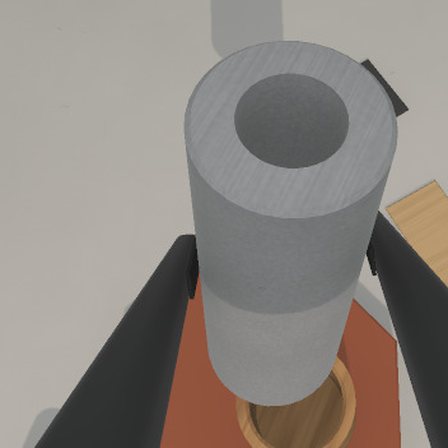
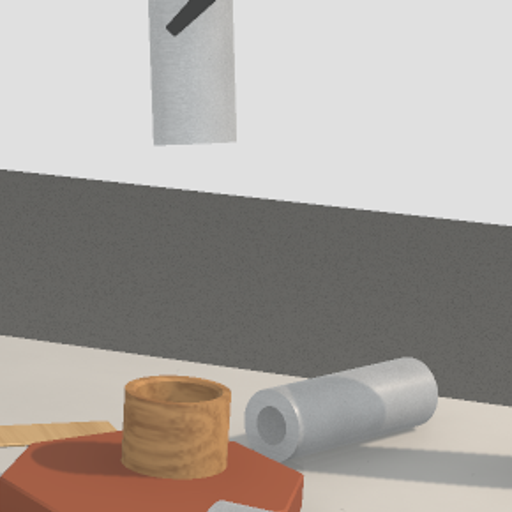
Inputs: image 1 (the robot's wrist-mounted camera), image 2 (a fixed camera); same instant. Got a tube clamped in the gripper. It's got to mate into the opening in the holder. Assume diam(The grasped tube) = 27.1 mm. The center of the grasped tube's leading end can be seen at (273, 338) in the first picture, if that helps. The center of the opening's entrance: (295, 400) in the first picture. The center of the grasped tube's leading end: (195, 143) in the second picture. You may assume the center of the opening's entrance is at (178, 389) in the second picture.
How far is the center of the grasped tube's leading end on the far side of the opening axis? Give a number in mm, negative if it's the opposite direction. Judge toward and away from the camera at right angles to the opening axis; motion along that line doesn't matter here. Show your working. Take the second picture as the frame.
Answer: Bottom at (195, 143), opening at (178, 389)
Gap along the axis ≈ 82.6 mm
Pushed straight in, it lands at (180, 389)
Its miss has a component of 0.9 px farther from the camera
Scale that way ≈ 0.81 px/mm
Offset = 0.9 / 0.81 = 1.1 mm
So: +1.1
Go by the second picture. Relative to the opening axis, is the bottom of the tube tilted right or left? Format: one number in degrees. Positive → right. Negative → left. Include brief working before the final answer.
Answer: Bottom at (195, 143)
30 mm back along its center line: (191, 48)
If it were straight, that would be at (200, 49)
The difference has a component of 8.6 px left
At about 3.13 px/mm, that's 8.6 / 3.13 = 2.7 mm
Its upper end leans asin(2.7 / 30) = 5° that way, so its bottom points right
So: +5
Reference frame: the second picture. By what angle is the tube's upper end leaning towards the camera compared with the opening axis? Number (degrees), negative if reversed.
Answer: -8
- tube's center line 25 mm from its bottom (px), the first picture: (277, 291)
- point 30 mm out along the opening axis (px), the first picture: (287, 381)
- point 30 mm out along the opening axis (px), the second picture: (183, 302)
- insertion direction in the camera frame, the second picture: [-0.04, 0.95, 0.31]
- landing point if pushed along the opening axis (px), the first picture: (299, 403)
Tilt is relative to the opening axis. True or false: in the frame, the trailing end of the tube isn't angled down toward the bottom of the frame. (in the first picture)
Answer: True
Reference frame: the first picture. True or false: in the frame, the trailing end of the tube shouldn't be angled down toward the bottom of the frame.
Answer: False
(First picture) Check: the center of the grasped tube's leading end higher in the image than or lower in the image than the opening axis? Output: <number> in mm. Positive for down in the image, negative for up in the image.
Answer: +0.8
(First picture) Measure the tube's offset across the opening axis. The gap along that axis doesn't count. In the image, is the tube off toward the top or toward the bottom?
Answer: Bottom
